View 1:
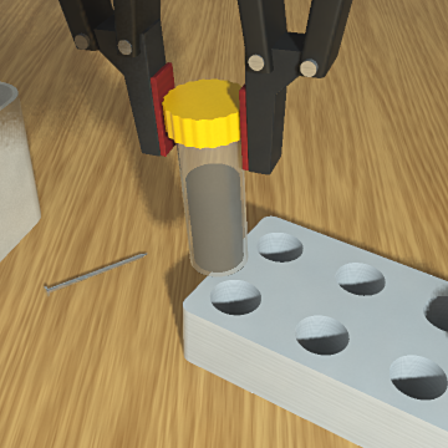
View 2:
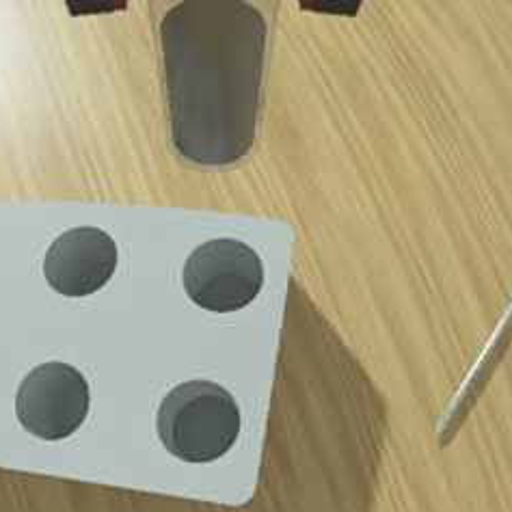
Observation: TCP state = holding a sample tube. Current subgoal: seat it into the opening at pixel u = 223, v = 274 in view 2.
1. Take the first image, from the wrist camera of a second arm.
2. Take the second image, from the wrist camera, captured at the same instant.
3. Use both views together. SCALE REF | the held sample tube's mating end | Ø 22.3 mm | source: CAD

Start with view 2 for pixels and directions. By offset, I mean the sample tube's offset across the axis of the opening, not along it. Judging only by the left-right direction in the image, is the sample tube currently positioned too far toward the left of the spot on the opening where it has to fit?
No
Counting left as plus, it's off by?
-3 mm
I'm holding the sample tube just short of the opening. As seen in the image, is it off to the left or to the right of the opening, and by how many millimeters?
To the right, 3 mm
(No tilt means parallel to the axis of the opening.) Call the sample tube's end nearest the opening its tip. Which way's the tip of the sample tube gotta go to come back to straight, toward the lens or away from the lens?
Away
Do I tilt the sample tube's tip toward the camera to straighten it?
No.
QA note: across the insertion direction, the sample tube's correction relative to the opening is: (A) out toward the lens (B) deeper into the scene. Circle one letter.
A
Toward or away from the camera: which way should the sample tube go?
Toward the camera
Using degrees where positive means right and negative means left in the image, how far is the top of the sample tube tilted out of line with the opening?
4.9°
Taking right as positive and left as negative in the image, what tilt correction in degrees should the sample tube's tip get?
4.9°
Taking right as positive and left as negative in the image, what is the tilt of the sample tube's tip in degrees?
-4.9°
